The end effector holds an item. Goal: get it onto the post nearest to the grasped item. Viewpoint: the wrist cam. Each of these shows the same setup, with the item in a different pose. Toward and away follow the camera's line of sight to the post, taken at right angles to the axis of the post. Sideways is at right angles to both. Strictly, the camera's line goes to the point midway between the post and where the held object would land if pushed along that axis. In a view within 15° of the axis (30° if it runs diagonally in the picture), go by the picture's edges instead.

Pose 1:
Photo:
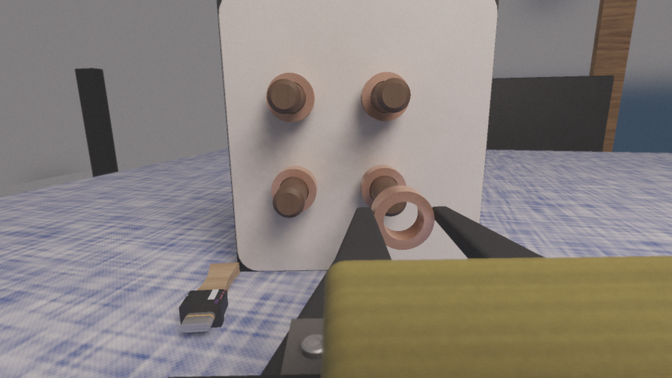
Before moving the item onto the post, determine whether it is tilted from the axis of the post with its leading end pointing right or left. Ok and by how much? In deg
0°
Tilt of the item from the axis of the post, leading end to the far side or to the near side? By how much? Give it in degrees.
0°

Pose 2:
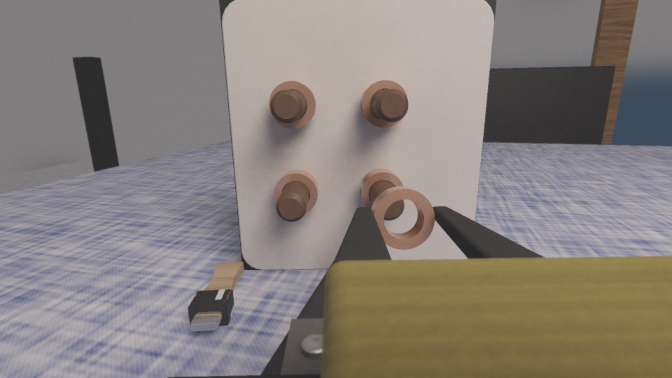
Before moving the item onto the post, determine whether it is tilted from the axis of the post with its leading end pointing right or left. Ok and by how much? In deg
Left, 5°
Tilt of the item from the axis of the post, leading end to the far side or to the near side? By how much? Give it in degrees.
Far side, 8°

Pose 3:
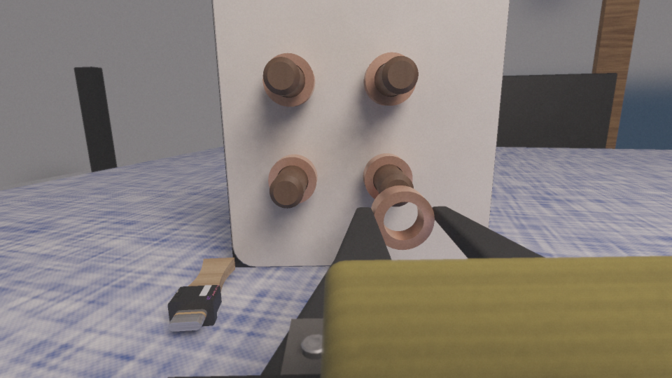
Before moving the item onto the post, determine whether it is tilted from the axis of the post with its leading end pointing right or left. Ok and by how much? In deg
0°
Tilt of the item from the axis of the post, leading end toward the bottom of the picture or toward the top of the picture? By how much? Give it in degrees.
0°

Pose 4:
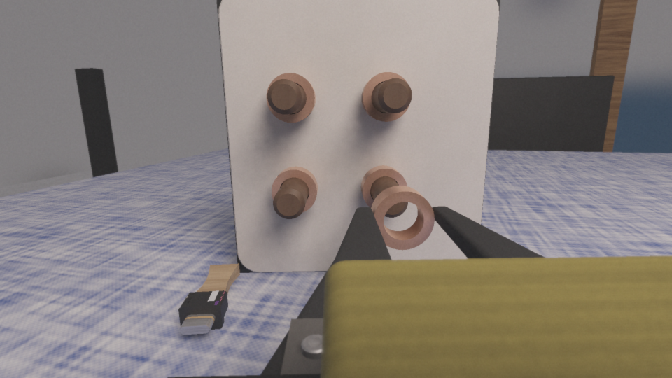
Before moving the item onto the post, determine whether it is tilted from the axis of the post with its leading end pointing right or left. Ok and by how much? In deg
0°
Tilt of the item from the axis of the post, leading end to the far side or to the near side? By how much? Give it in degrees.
0°

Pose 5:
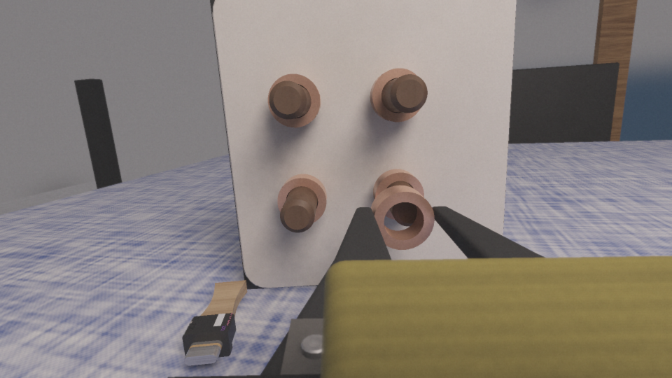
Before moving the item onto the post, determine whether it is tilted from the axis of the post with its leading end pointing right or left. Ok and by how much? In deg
Left, 1°
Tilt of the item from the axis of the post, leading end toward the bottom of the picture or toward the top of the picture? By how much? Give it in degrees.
Up, 1°

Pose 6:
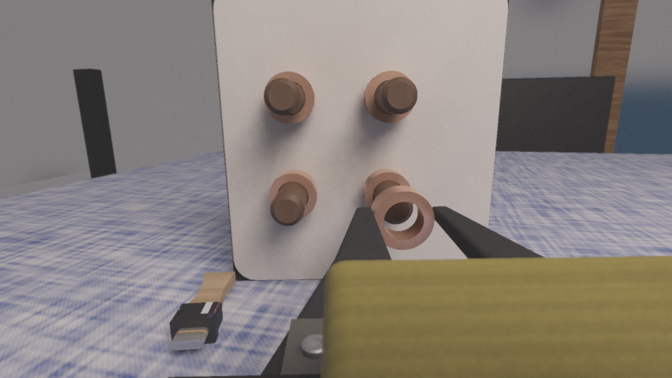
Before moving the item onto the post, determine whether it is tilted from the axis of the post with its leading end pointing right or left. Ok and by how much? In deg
0°
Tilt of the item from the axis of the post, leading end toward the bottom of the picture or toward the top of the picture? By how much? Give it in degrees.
0°

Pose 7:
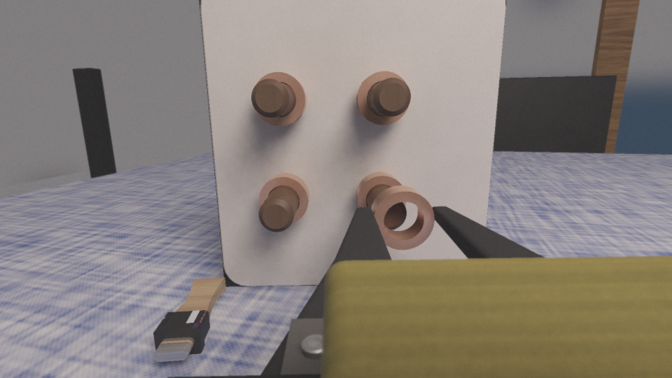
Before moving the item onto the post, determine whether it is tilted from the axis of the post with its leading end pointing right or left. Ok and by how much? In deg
0°
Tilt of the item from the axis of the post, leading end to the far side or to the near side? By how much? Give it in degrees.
0°

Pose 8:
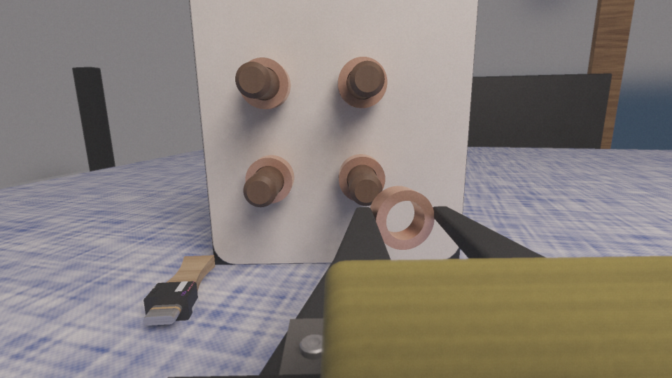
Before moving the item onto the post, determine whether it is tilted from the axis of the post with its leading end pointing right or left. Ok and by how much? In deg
Left, 10°
